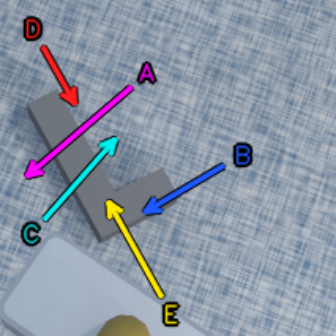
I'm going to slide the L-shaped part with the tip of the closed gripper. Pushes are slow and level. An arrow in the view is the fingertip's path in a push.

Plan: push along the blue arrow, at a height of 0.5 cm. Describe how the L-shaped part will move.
It slides, and turns clockwise by about 20° (seen from above).
